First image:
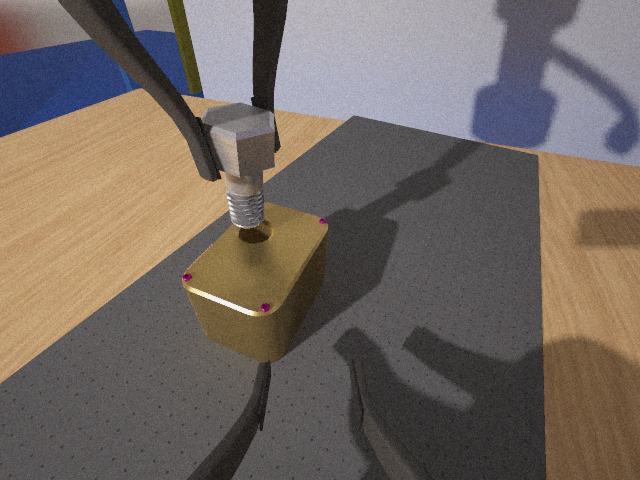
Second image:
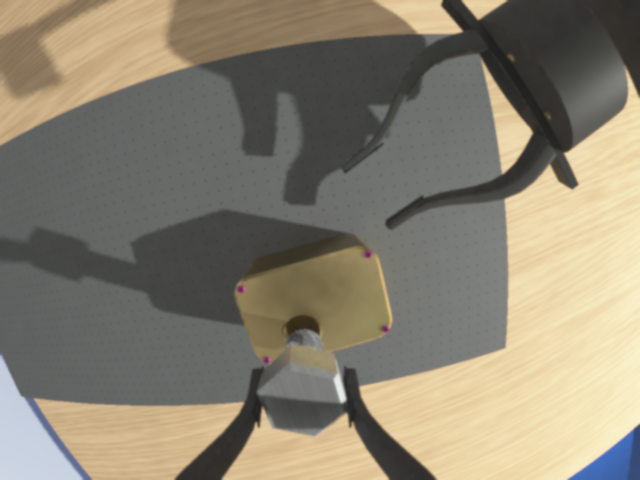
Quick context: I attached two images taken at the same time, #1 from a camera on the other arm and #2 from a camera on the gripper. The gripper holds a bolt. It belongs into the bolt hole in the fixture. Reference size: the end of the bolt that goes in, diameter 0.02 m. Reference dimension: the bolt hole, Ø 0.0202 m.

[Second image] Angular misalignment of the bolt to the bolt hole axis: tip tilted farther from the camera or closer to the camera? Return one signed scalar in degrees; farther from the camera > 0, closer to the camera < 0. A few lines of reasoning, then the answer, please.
If it were straight, the bolt would be seen about 28° from end-on
It's seen about 23° from end-on
Its tail end leans 28 - 23 = 5° closer to the camera, so its tip points farther from the camera
Answer: +5
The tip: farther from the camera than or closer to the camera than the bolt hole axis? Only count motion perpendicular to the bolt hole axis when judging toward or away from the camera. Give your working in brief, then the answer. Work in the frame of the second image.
The second image: tip at (304, 345), bolt hole at (302, 332)
The first image: tip at (247, 217), bolt hole at (255, 230)
Let g be the gap along the axis, d the offset away from the second image's camera, and s the offset to the right in the second image
s ≈ 1.1 mm
In the second image it looks 7.2 mm out along the axis: 0.43 g + 0.9 d - 0.01 s = 7.2
In the first image it looks 8.1 mm out along the axis: 0.77 g + 0.52 d - 0.38 s = 8.1
Solving: g = 8.3 mm, d = 4.0 mm
Answer: Farther
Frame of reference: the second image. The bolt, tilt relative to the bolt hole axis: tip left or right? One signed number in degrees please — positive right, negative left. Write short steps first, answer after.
Tip at (304, 345)
50 mm back along its center line: (303, 392)
If it were straight, that would be at (304, 401)
The difference has a component of 0.7 px left
At about 2.51 px/mm, that's 0.7 / 2.51 = 0.3 mm
Its tail end leans asin(0.3 / 50) = 0° that way
Answer: 0
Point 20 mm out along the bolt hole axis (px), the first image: (251, 203)
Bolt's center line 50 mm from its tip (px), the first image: (240, 136)
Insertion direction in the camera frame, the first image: [-0.03, 0.74, 0.67]
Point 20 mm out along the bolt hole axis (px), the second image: (301, 349)
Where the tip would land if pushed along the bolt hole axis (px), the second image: (304, 338)
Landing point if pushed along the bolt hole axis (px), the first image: (249, 228)
